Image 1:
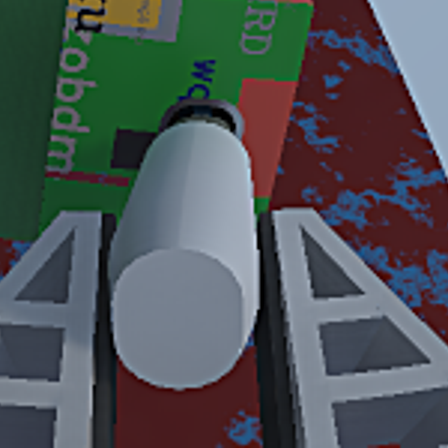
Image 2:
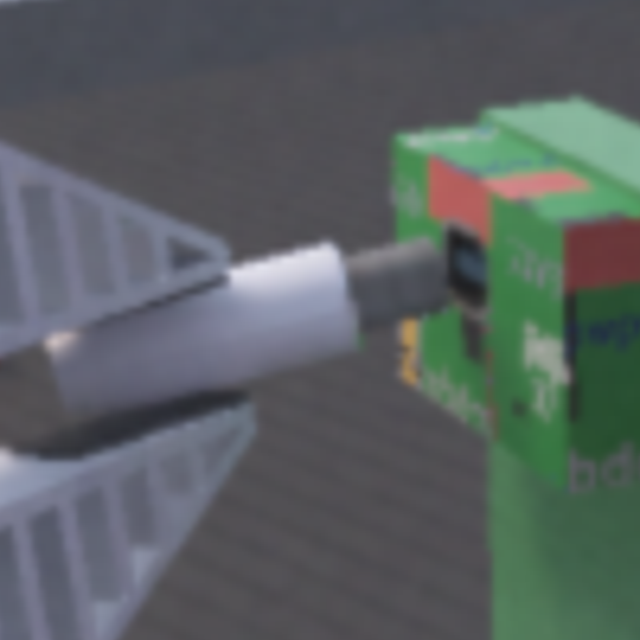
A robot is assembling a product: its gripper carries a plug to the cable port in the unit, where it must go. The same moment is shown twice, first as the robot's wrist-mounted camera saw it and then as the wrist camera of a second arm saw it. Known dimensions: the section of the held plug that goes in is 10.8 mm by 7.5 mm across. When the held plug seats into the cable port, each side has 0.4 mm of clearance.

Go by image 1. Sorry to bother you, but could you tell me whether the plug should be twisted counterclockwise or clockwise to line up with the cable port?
Clockwise

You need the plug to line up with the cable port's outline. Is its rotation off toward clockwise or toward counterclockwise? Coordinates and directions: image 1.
It's off toward counterclockwise.

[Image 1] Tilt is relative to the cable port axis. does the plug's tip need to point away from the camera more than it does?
no

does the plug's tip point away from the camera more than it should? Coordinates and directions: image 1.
yes

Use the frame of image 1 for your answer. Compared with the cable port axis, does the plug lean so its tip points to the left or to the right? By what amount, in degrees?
5 deg right

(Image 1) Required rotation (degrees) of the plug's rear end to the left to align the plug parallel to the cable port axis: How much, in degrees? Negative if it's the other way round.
-5
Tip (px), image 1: [200, 159]
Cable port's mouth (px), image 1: [197, 146]
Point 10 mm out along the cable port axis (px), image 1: [208, 189]
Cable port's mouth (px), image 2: [465, 268]
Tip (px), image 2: [440, 272]
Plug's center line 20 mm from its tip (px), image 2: [260, 319]
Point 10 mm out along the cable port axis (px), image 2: [380, 280]
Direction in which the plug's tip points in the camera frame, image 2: [0.96, -0.25, 0.11]
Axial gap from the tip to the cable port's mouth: 3.0 mm
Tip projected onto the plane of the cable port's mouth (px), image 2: [466, 269]
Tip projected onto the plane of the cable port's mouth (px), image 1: [197, 146]
